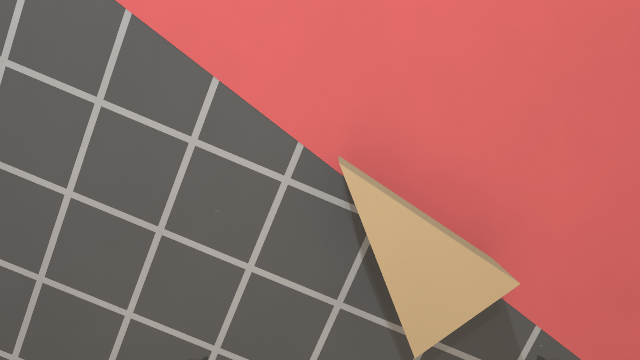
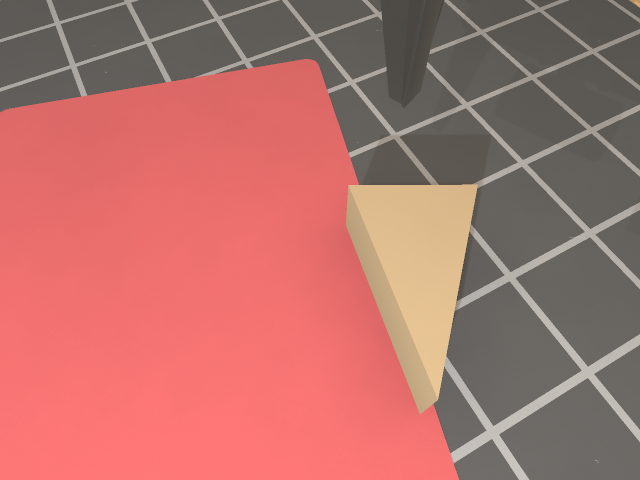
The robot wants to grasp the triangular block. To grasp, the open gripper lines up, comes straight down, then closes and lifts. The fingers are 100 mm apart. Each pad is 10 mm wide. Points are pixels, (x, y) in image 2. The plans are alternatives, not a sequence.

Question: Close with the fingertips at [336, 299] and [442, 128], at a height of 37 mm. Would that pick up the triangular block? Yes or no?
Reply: No

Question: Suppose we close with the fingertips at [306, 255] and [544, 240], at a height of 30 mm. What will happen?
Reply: It's held firmly, and lifts cleanly.

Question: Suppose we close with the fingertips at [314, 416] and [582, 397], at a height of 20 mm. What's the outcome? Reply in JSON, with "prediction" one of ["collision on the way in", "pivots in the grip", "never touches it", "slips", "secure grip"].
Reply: {"prediction": "secure grip"}

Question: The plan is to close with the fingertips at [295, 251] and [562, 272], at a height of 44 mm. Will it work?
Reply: No.

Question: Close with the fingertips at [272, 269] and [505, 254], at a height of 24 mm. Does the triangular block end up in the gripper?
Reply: Yes

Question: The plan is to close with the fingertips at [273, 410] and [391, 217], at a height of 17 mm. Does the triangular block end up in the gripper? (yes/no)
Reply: no
